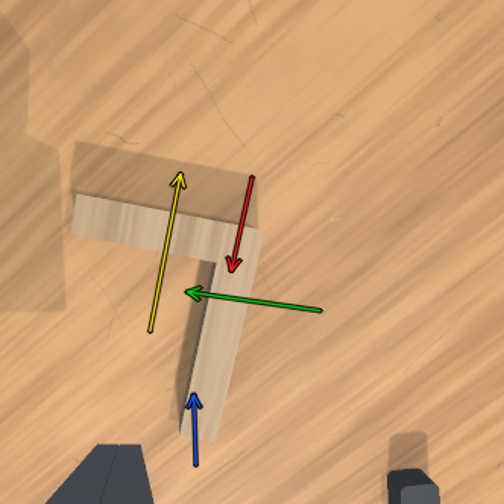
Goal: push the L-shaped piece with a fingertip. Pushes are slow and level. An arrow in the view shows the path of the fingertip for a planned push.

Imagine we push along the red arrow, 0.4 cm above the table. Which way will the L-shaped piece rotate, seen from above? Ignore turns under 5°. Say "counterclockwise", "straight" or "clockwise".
clockwise
